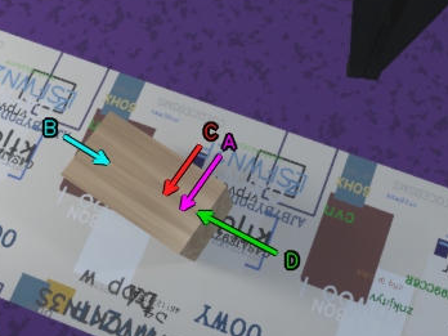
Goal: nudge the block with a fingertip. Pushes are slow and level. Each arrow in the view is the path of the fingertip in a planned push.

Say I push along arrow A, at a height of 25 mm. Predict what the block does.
It slides, and turns clockwise by about 25° (seen from above).
